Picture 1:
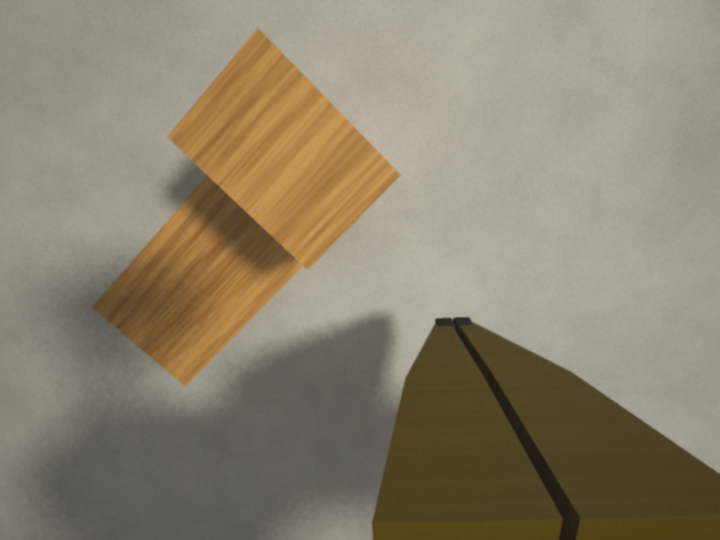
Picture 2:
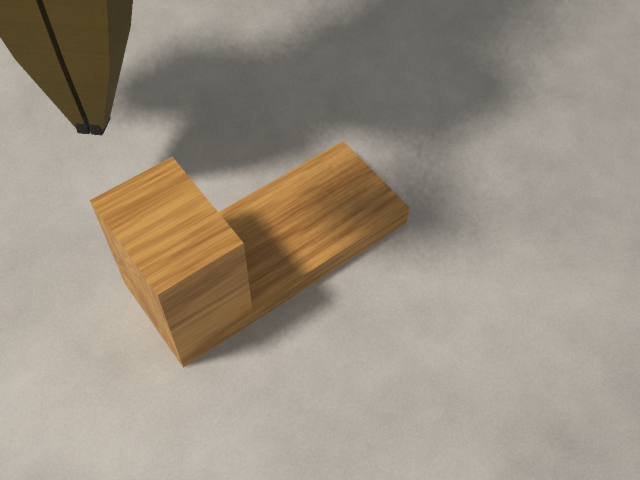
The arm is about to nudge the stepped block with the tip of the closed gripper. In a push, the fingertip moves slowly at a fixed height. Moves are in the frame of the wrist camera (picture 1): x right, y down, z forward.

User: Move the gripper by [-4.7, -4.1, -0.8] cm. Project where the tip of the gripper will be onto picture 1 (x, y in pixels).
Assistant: [284, 189]

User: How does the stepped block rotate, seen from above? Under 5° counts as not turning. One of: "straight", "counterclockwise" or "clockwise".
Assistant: counterclockwise

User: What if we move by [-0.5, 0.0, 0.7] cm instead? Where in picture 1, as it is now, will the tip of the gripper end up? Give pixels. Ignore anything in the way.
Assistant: [432, 330]

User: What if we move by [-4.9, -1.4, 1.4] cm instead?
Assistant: [289, 284]

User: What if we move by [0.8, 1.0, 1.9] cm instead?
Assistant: [462, 355]
